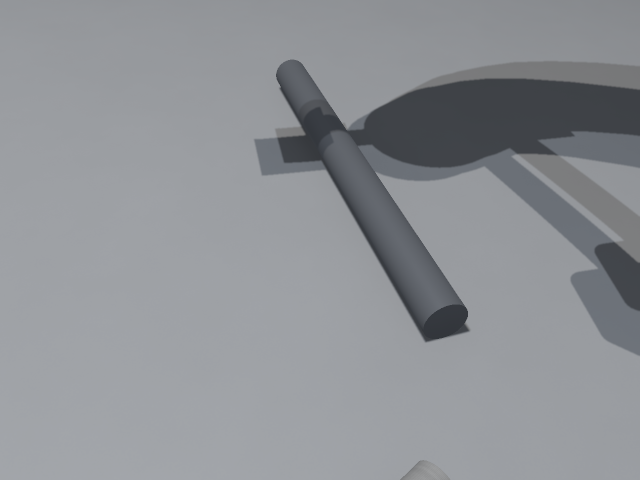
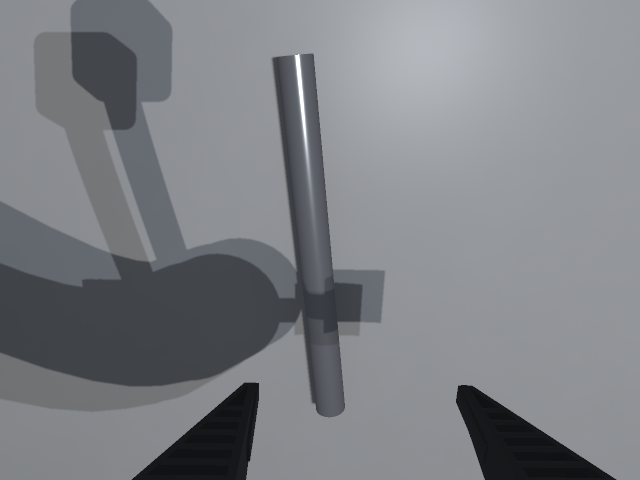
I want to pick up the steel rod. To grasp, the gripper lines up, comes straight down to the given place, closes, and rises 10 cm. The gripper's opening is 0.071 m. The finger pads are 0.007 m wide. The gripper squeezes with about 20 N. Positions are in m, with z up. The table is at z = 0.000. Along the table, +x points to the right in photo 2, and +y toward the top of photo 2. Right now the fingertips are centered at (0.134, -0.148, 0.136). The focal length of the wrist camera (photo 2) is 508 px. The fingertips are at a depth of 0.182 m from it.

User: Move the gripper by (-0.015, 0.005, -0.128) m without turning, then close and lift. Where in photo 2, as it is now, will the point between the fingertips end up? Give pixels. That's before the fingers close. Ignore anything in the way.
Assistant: (313, 252)

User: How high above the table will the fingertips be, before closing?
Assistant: 0.008 m

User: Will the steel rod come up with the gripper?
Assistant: Yes.

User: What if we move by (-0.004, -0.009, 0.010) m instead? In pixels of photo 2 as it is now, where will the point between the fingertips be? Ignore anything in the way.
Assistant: (348, 432)

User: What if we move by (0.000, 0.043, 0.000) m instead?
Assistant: (361, 282)

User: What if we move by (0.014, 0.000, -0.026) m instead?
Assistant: (387, 352)

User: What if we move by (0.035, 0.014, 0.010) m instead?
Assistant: (467, 375)

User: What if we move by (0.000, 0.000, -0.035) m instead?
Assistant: (350, 340)

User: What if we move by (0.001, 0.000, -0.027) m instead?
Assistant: (355, 351)
